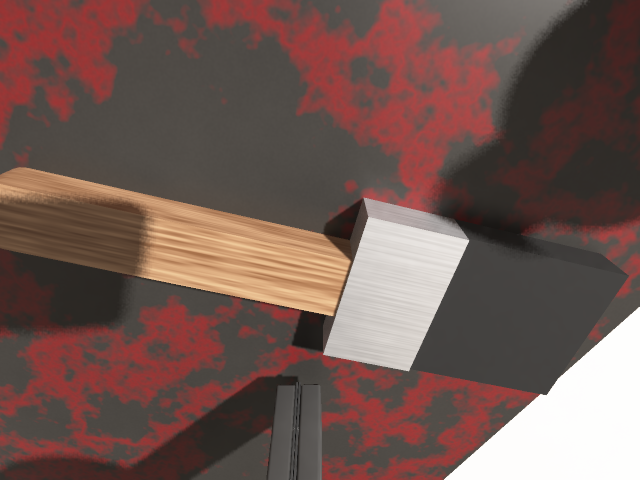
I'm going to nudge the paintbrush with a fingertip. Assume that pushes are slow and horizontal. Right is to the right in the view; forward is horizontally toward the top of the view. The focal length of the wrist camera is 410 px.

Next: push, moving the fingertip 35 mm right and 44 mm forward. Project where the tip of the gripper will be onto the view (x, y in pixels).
(423, 283)

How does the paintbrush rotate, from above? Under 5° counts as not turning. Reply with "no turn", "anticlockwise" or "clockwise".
anticlockwise

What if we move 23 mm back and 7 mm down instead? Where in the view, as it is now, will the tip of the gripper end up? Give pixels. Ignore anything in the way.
(302, 428)

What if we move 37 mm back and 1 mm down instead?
(302, 468)

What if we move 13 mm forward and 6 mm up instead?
(297, 384)
